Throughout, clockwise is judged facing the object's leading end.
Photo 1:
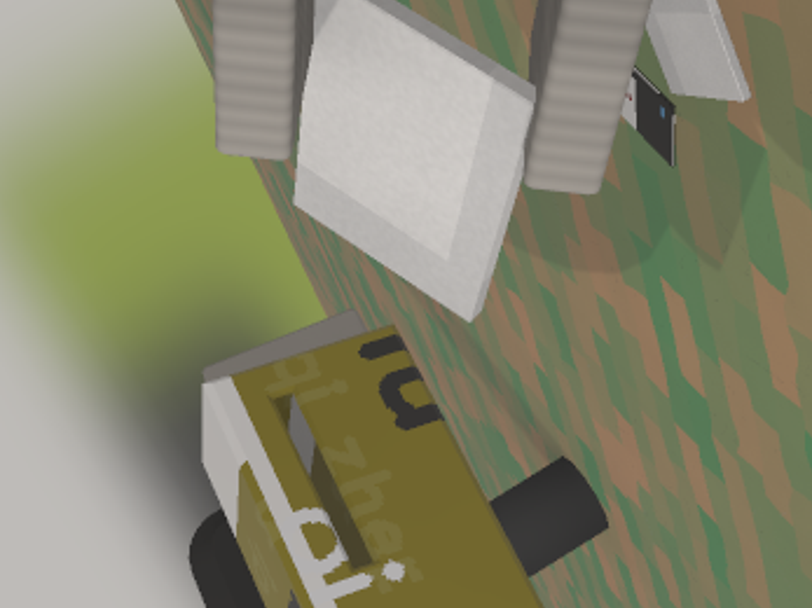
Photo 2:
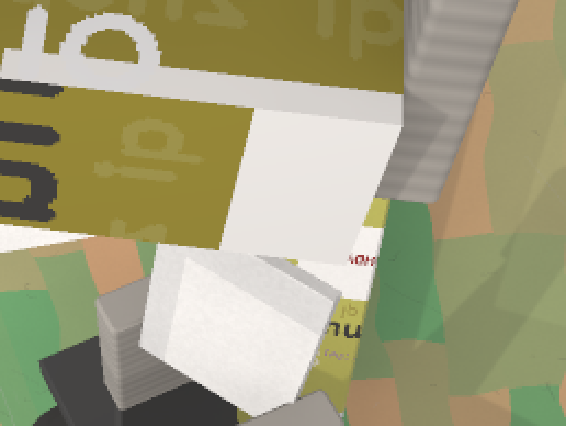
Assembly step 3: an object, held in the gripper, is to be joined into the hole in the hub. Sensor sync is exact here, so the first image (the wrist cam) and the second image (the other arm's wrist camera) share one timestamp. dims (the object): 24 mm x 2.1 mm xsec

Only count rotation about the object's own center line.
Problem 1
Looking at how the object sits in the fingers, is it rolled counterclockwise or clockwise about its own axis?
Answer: Counterclockwise
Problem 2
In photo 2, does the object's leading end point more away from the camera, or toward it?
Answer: Toward
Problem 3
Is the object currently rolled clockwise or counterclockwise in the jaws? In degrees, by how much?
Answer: 31° counterclockwise
